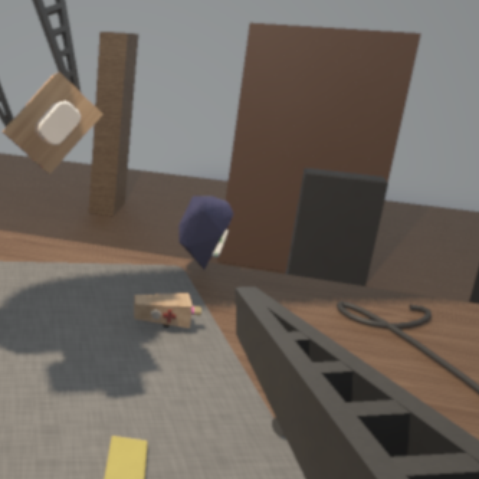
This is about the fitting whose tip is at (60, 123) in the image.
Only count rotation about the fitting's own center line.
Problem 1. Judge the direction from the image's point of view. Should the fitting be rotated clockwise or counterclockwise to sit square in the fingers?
Clockwise
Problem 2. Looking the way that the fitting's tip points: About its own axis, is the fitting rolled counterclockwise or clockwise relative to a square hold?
Clockwise
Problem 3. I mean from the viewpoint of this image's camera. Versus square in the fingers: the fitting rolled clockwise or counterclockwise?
Counterclockwise
